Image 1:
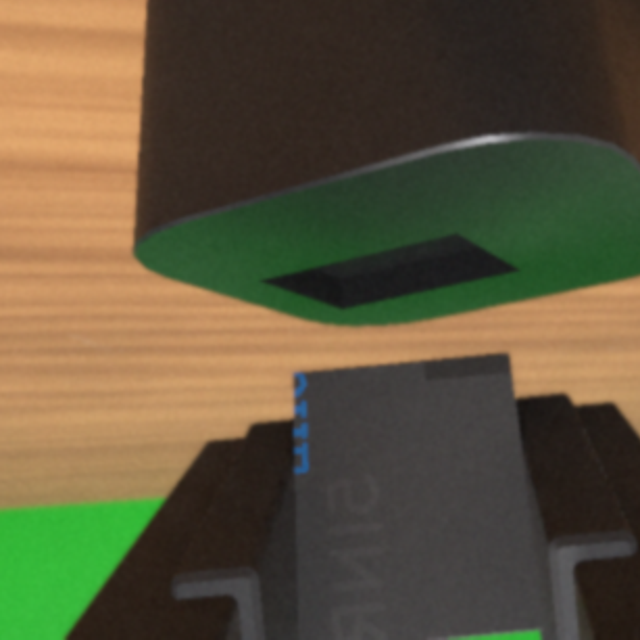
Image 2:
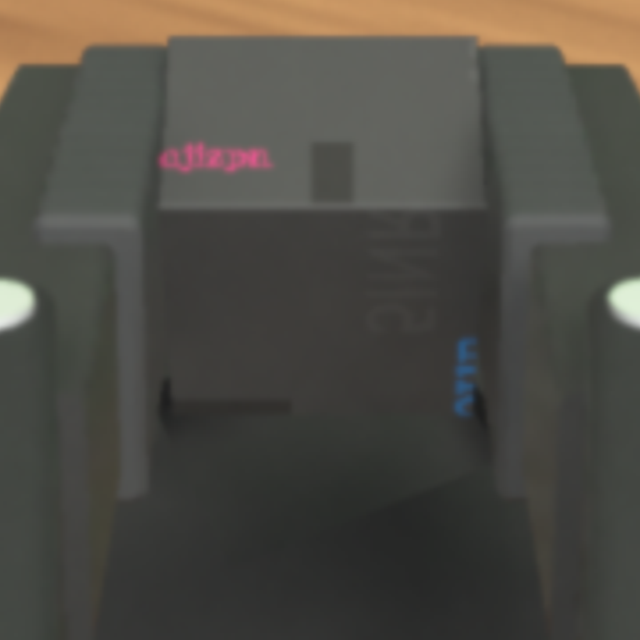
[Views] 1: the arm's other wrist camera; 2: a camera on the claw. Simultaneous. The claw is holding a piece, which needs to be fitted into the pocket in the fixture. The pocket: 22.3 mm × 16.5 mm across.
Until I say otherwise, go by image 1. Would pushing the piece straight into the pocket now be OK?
No. Turn the piece 24 degrees counterclockwise, as seen from its back end. Then guide it straight in.

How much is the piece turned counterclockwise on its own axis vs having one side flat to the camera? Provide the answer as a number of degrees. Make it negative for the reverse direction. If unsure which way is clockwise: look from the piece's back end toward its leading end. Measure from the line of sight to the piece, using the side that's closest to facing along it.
3
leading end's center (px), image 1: (406,375)
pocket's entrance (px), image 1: (393,275)
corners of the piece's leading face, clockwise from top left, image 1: (293,372), (509,351), (504,378), (315,397)
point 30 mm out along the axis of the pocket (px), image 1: (418,606)
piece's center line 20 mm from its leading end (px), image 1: (422,605)
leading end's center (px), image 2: (322,329)
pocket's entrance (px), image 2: (329,419)
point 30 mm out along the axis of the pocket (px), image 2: (329,149)
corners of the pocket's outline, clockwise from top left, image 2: (144,386), (418,286), (517,453), (230,567)
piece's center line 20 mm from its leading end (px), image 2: (322,141)
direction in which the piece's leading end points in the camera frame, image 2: [-0.02, 0.70, 0.71]
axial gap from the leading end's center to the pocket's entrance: 10 mm
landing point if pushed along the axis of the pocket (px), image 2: (322,411)
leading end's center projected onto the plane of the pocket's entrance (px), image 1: (398,277)
